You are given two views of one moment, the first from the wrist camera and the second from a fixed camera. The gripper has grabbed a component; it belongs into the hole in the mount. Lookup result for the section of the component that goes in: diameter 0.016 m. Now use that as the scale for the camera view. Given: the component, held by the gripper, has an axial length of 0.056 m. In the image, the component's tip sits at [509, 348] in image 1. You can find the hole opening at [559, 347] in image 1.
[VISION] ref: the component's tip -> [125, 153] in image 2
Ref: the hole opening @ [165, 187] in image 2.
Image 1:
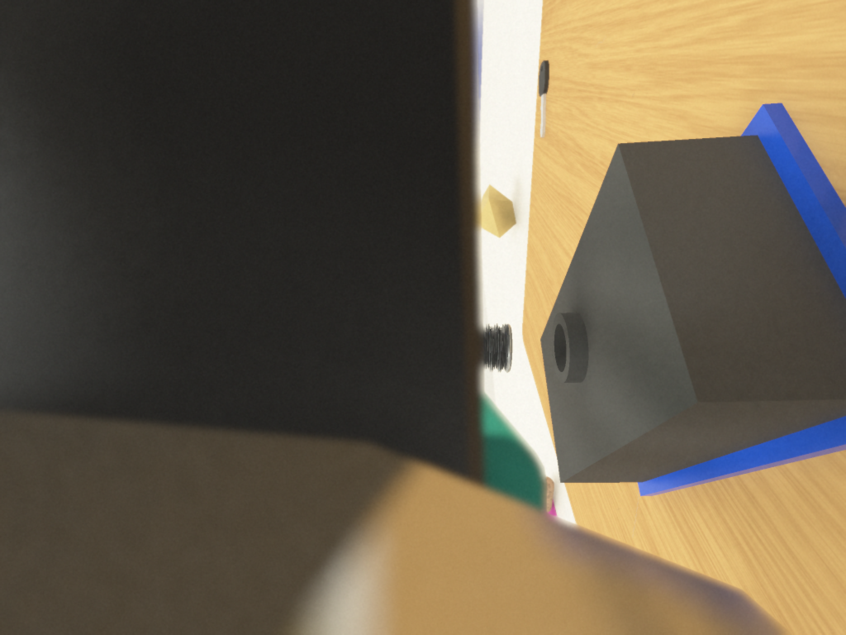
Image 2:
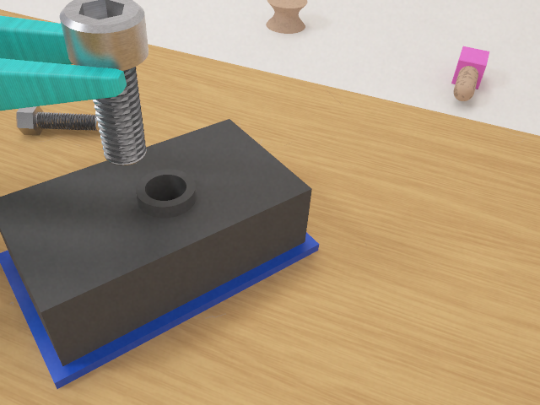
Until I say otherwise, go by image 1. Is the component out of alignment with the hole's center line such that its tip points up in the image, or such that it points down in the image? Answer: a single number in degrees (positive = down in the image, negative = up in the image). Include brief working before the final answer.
Tip at [509, 348]
10 mm back along its center line: [477, 347]
If it were straight, that would be at [477, 349]
The difference has a component of 1.8 px up in the image
At about 3.17 px/mm, that's 1.8 / 3.17 = 0.6 mm
Its rear end leans asin(0.6 / 10) = 3° that way, so its tip points down in the image
Final answer: 3

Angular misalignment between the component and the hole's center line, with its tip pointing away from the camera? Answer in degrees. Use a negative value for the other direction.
-1

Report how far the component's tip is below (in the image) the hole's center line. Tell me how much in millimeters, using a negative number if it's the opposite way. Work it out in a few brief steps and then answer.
Tip at [509, 348], hole at [559, 347]
Gap along the axis ≈ 18.8 mm
Pushed straight in, it lands at [570, 346]
Its miss has a component of 1.0 px up in the image
Scale that way ≈ 3.07 px/mm
Offset = 1.0 / 3.07 = 0.3 mm
Final answer: -0.3

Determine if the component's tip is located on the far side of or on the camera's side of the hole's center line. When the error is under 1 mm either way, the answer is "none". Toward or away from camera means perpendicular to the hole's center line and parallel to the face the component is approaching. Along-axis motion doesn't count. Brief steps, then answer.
Image 1: tip at [509, 348], hole at [559, 347]
Image 2: tip at [125, 153], hole at [165, 187]
Let g be the gap along the axis, d the offset away from image 1's camera, and s the offset downward in image 1
s ≈ -0.3 mm
In image 1 it looks 15.1 mm out along the axis: 0.97 g + 0.24 d = 15.1
In image 2 it looks -13.3 mm across the axis (right is positive): 1.0 d = -13.3
Solving: g = 18.9 mm, d = -13.3 mm
Final answer: Camera's side

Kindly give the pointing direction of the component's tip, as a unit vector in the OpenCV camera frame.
[1.00, 0.02, -0.08]

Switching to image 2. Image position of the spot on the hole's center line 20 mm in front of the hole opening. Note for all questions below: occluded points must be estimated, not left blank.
[161, 146]

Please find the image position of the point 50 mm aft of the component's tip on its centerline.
[104, 26]

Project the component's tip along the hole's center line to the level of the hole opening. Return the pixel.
[132, 191]
